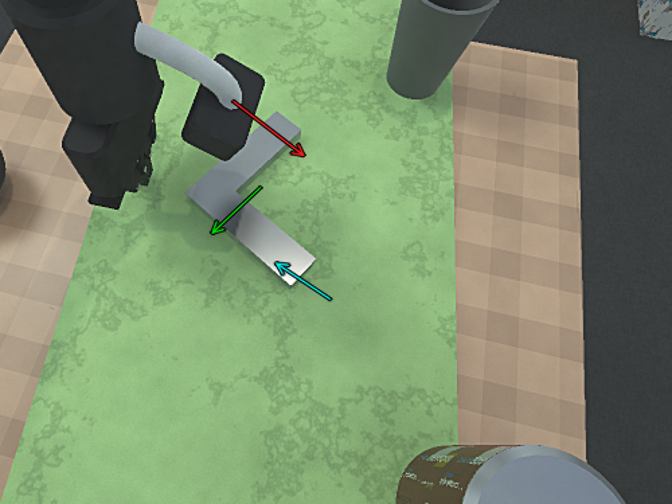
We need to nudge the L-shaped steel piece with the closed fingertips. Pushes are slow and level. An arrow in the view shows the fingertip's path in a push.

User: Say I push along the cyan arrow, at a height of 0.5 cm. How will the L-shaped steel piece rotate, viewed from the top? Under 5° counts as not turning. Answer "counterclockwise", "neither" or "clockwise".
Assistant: clockwise
